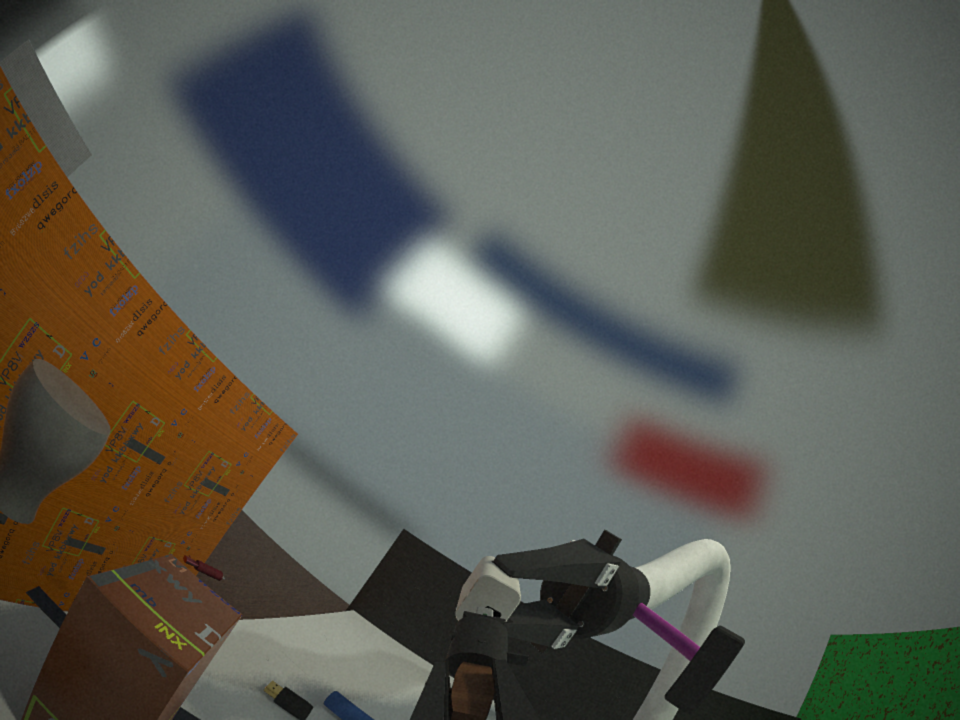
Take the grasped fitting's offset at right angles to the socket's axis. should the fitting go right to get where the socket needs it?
yes

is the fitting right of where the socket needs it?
no

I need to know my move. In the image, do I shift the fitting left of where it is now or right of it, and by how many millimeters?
Right of it, 3.7 mm

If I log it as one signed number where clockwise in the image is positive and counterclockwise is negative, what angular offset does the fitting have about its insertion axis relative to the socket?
-20°

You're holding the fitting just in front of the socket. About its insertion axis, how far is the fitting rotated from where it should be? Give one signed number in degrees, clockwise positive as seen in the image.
-20°

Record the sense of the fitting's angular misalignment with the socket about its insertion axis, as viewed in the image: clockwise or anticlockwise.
anticlockwise

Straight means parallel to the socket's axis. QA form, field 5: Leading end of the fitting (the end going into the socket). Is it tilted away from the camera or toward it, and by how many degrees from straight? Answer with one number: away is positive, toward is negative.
-3°

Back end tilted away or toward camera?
away

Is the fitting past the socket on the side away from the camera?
No

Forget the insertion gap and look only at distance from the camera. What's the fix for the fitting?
Move it away from the camera.

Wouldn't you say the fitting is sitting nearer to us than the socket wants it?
Yes

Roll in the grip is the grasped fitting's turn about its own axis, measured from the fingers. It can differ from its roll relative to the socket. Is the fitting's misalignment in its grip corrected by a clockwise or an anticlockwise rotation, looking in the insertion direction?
Anticlockwise
